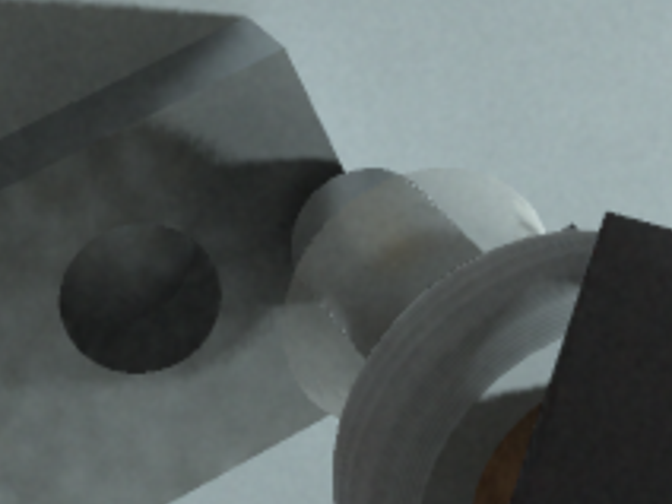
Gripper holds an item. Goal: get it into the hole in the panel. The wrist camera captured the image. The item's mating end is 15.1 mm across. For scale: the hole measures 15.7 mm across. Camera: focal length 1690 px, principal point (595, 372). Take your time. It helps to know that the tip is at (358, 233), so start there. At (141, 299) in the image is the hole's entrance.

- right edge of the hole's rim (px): (220, 289)
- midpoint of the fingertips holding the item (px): (589, 457)
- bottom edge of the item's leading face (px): (358, 295)
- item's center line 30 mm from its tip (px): (489, 377)
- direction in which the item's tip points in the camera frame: [-0.49, -0.48, 0.73]
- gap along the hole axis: 2 mm
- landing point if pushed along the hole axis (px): (354, 229)
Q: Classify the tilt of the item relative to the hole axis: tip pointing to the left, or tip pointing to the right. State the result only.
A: left
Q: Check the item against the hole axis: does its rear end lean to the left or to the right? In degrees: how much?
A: right, 6°
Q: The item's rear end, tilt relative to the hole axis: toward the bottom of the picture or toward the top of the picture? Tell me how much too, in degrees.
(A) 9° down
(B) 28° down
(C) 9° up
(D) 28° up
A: A
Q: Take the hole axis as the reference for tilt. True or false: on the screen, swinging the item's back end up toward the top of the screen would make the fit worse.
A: False
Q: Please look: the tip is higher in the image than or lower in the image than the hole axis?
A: higher
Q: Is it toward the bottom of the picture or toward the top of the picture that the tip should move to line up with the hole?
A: down
